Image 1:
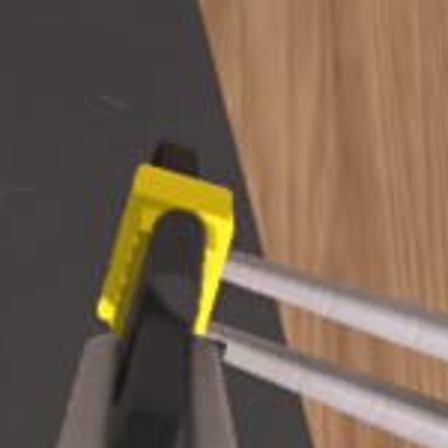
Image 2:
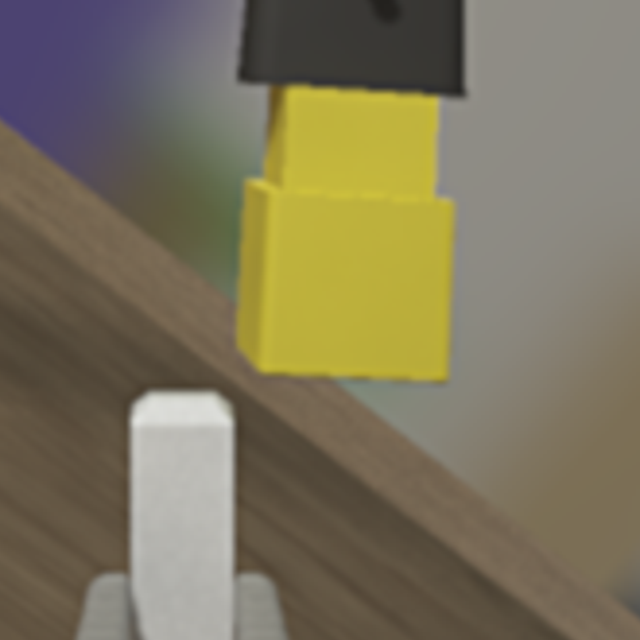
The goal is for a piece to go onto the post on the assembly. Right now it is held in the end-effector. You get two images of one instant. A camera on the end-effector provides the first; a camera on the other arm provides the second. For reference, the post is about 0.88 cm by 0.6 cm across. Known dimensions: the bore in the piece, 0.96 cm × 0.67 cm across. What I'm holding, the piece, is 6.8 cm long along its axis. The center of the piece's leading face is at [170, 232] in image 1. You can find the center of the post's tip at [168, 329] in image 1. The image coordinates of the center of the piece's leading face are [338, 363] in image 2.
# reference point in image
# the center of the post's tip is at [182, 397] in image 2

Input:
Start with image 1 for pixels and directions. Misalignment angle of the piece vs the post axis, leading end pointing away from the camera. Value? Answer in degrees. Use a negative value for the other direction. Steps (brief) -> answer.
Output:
If it were straight, the piece would be seen about 22° from end-on
It's seen about 17° from end-on
Its tail end leans 22 - 17 = 5° toward the camera, so its leading end points away from the camera
Final answer: 5

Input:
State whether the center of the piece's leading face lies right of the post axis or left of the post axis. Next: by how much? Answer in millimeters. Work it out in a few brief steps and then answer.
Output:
Leading end at [170, 232], post at [168, 329]
Gap along the axis ≈ 1.5 mm
Pushed straight on, it lands at [170, 228]
Its miss has a component of 1.3 px right
Scale that way ≈ 6.52 px/mm
Offset = 1.3 / 6.52 = 0.2 mm
Final answer: Right, 0.2 mm

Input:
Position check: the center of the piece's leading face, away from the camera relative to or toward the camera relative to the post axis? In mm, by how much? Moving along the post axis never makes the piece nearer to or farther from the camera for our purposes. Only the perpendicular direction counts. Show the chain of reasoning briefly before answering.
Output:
Image 1: leading end at [170, 232], post at [168, 329]
Image 2: leading end at [338, 363], post at [182, 397]
Let g be the gap along the axis, d the offset away from image 1's camera, and s the offset to the right in image 1
s ≈ 0.2 mm
In image 1 it looks -13.4 mm out along the axis: 0.45 g + 0.89 d = -13.4
In image 2 it looks 2.9 mm out along the axis: 0.96 g - 0.1 d - 0.24 s = 2.9
Solving: g = 1.4 mm, d = -15.8 mm
Final answer: Toward, 15.8 mm

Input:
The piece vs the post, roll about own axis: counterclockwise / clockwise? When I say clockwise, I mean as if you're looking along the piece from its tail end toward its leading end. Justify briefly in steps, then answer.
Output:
Across its leading end, its midline runs from [123, 218] to [216, 246]
Matched to the post, that would run from [125, 213] to [215, 252]
So it's rolled about 7° counterclockwise
Final answer: Counterclockwise

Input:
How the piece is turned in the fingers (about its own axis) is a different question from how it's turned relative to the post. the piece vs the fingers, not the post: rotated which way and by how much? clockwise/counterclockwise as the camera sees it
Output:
clockwise, 14°

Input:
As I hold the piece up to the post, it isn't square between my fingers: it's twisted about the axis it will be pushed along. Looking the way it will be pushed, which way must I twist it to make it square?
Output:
Counterclockwise

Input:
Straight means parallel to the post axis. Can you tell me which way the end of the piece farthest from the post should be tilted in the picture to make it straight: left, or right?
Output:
Right
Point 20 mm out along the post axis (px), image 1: [167, 402]
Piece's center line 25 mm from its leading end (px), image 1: [162, 293]
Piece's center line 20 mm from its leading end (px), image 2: [348, 147]
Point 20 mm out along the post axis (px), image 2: [182, 171]
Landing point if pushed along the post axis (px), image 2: [338, 380]
